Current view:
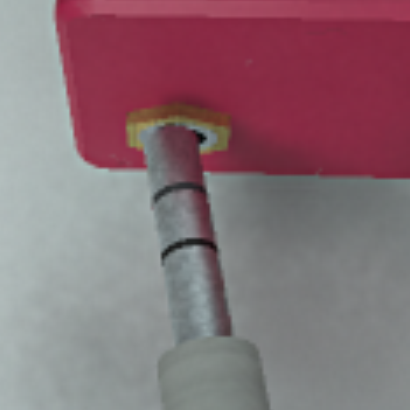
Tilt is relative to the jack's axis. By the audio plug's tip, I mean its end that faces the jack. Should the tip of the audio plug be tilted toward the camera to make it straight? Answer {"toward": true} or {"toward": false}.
{"toward": true}
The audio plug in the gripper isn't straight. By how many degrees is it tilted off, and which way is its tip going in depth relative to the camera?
17°, tip away from the camera
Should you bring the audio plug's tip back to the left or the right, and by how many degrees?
The right, 10°
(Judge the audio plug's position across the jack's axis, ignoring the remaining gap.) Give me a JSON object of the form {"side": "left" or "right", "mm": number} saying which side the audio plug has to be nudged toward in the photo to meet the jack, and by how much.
{"side": "right", "mm": 1}
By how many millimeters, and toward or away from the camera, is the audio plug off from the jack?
12 mm toward the camera.
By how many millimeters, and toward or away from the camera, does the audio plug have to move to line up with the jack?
12 mm away from the camera.
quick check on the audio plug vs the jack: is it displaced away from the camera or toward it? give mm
toward the camera, 12 mm
